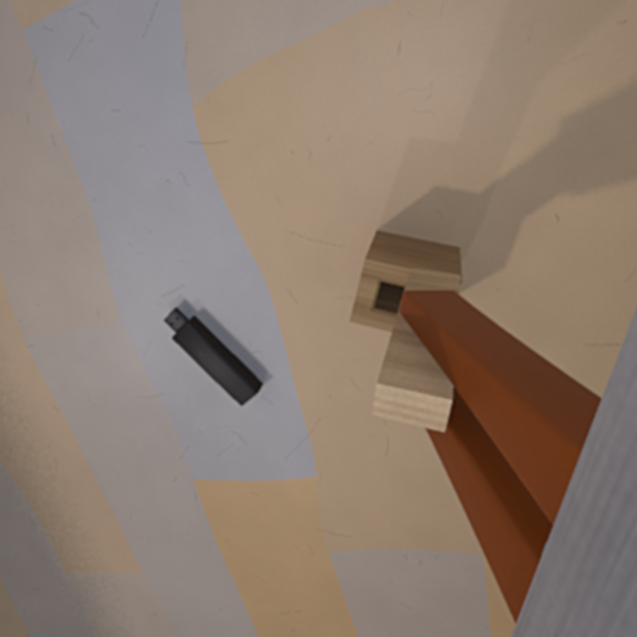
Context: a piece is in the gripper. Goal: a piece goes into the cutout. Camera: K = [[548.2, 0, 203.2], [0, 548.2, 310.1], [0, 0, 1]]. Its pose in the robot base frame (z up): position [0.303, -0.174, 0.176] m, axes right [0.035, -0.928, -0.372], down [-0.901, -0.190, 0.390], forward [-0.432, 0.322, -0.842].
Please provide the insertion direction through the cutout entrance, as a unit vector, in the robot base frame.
[0.00, 0.00, -1.00]
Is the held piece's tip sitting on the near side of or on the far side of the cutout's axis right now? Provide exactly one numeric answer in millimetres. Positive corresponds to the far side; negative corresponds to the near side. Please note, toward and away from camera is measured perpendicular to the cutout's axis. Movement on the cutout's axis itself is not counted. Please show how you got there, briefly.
Tip at [433, 283], cutout at [402, 302]
Gap along the axis ≈ 0.4 mm
Pushed straight in, it lands at [433, 282]
Its miss has a component of 22.3 px to the near side
Scale that way ≈ 3.49 px/mm
Offset = 22.3 / 3.49 = 6.4 mm
Final answer: -6.4
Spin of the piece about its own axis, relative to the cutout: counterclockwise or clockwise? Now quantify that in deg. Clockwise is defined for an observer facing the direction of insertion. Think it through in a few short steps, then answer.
Across its tip, its midline runs from [408, 279] to [458, 286]
Matched to the cutout, that would run from [409, 277] to [457, 289]
So it's rolled about 6° counterclockwise
Final answer: counterclockwise, 6°
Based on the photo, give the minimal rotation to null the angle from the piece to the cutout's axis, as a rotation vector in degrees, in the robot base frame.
[2, 1, 0]
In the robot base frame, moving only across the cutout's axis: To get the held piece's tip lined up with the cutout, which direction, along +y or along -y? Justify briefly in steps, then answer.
Move right ≈ -6.9 mm, along [0.09, -1.00, 0.00]
Move to the far side ≈ 6.4 mm, along [-1.00, -0.09, 0.00]
y: -6.9 × -1.0 + 6.4 × -0.09 = 6.3 mm
Final answer: +y
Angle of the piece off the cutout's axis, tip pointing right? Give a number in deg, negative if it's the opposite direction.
2
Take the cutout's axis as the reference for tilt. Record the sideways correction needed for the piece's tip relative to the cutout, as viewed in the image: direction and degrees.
Left, 2°
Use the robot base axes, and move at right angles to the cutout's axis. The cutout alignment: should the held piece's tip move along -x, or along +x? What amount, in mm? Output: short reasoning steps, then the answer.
Move right ≈ -6.9 mm, along [0.09, -1.00, 0.00]
Move to the far side ≈ 6.4 mm, along [-1.00, -0.09, 0.00]
x: -6.9 × 0.09 + 6.4 × -1.0 = -7.0 mm
Final answer: -x, 7.0 mm
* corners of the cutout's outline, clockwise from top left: [380, 282], [433, 294], [424, 322], [373, 309]
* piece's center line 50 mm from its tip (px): [415, 378]
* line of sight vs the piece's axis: 21°
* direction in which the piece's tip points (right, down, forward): [0.41, -0.40, 0.82]
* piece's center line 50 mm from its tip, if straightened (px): [427, 376]
